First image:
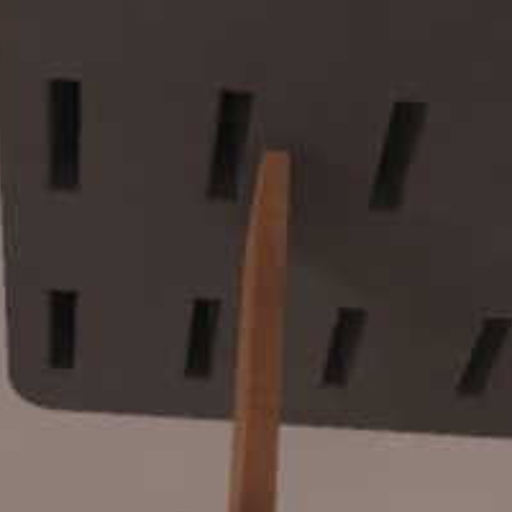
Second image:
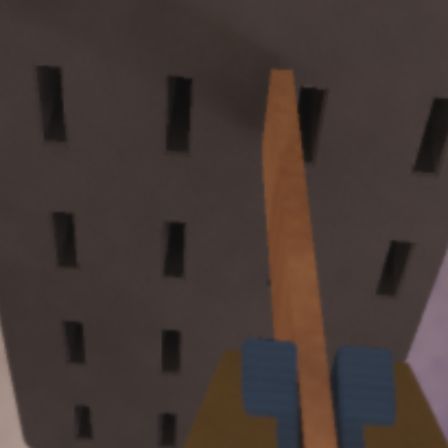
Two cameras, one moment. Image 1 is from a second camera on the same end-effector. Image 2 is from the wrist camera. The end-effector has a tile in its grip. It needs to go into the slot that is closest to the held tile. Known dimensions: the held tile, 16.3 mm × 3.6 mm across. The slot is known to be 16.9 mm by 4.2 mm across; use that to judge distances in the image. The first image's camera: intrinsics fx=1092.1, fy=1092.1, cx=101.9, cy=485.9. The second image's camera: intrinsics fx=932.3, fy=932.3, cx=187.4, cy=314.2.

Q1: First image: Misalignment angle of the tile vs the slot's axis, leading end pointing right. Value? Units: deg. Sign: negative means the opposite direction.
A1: 5
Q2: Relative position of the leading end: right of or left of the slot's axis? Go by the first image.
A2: right
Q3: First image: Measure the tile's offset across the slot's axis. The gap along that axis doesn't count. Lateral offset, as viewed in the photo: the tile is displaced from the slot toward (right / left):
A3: Right
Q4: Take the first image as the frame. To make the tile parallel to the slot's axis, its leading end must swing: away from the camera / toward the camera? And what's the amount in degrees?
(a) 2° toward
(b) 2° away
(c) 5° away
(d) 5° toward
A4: c
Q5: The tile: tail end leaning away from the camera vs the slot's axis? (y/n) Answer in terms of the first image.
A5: yes
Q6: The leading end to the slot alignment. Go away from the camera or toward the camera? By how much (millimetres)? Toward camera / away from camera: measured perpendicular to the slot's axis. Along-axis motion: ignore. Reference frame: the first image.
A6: 6.5 mm toward
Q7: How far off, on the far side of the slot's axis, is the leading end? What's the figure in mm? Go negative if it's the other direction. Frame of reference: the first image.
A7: 6.5
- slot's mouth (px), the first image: [230, 149]
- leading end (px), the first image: [267, 197]
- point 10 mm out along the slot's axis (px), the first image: [231, 192]
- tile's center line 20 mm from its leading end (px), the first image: [261, 300]
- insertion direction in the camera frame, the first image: [0.05, -0.76, 0.64]
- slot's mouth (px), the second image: [306, 128]
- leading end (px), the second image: [276, 110]
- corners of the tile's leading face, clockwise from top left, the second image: [271, 68], [292, 69], [281, 150], [261, 149]
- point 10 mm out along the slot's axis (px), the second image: [305, 166]
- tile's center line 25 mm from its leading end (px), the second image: [284, 203]
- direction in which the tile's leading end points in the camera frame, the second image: [0.01, -0.72, 0.69]
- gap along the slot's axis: 2.7 mm
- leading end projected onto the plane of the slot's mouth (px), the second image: [276, 100]
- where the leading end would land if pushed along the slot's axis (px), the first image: [266, 186]
